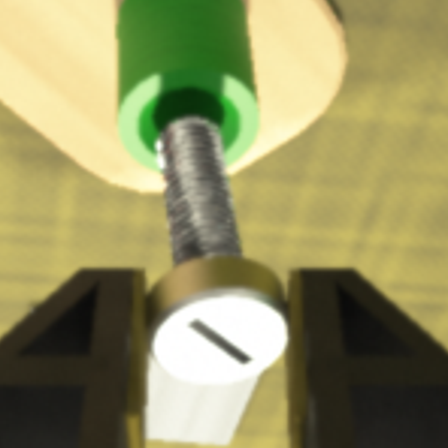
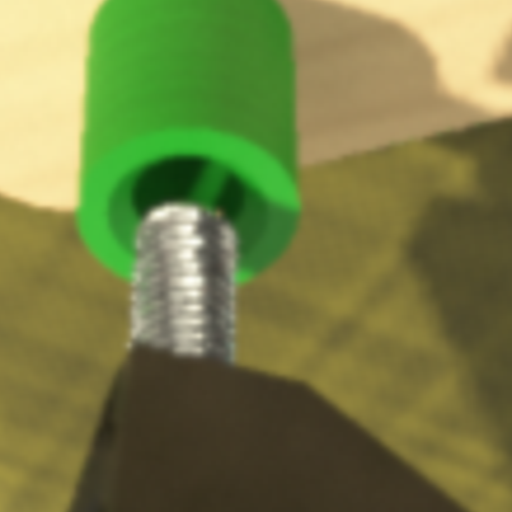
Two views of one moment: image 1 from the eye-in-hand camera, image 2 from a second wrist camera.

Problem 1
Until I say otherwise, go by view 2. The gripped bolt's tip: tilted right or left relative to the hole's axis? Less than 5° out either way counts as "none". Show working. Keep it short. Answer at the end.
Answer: Tip at [186, 237]
10 mm back along its center line: [181, 374]
If it were straight, that would be at [184, 367]
The difference has a component of 2.7 px left
At about 18.19 px/mm, that's 2.7 / 18.19 = 0.1 mm
Its rear end leans asin(0.1 / 10) = 1° that way, so its tip points right
Final answer: none
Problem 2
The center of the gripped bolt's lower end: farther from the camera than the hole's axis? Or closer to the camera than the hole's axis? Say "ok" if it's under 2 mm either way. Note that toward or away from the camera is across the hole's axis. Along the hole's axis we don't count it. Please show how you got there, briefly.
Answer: View 2: tip at [186, 237], hole at [187, 214]
View 1: tip at [189, 141], hole at [189, 126]
Let g be the gap along the axis, d the offset away from view 2's camera, and s the offset to the right in view 2
s ≈ -0.1 mm
In view 2 it looks 1.3 mm out along the axis: 0.69 g + 0.72 d = 1.3
In view 1 it looks -0.1 mm across the axis (right is positive): 0.96 d - 0.29 s = -0.1
Solving: g = 2.0 mm, d = -0.1 mm
Final answer: ok
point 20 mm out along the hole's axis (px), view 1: [200, 289]
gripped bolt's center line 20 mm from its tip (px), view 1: [215, 307]
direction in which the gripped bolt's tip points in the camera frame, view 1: [-0.12, -0.78, 0.61]
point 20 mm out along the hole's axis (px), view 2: [183, 484]
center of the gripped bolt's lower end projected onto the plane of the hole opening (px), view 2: [186, 213]
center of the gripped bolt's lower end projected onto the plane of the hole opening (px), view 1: [188, 126]
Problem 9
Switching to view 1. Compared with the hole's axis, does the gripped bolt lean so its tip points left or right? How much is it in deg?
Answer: left, 3°
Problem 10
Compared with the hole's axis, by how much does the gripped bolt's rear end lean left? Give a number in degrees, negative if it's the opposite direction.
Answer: -3
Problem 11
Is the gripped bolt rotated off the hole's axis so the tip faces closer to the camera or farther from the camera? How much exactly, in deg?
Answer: 0°
